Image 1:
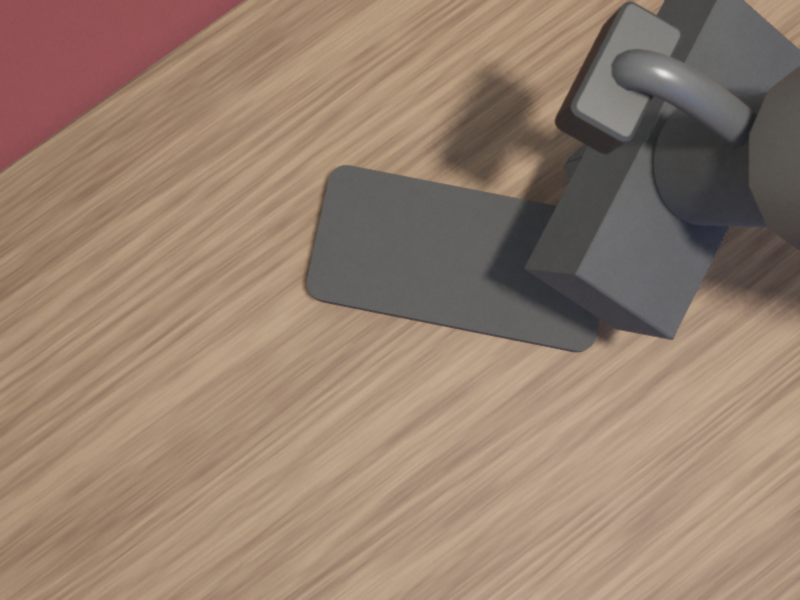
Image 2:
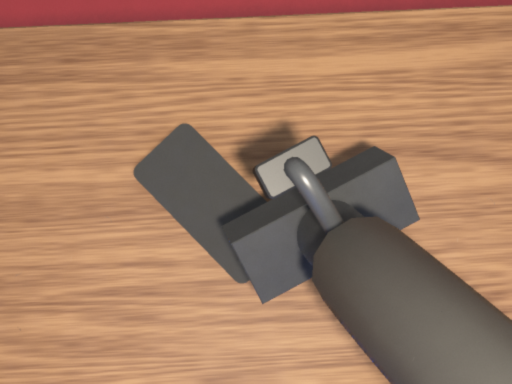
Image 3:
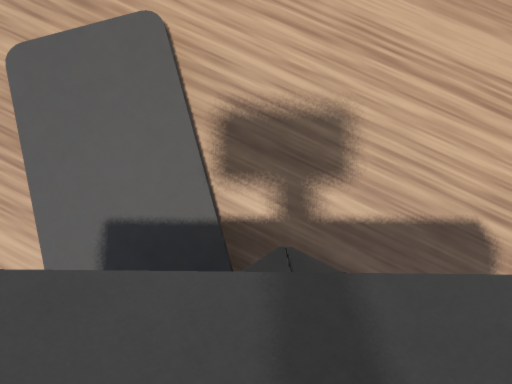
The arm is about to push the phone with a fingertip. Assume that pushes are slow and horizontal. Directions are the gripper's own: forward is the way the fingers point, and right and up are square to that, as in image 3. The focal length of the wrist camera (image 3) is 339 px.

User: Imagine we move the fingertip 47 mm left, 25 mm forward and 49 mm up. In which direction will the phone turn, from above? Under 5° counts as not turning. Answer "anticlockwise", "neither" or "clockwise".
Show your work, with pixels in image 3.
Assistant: The push goes from [284, 258] to [167, 117].
In image 3, it goes mostly up.
The center of mass is at [122, 186].
The push's line passes right of the center of mass.
Pushing up, right of the center of mass, turns it counterclockwise.
Answer: anticlockwise

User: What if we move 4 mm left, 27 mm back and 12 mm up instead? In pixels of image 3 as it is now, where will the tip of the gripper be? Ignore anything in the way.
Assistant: [280, 268]
